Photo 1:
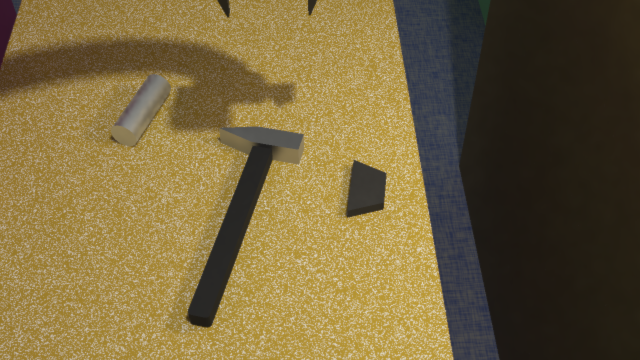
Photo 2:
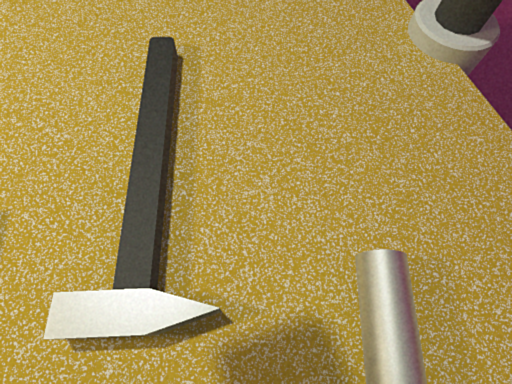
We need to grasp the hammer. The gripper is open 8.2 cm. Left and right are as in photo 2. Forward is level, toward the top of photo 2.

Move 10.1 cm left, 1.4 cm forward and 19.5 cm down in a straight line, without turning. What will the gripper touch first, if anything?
Nothing
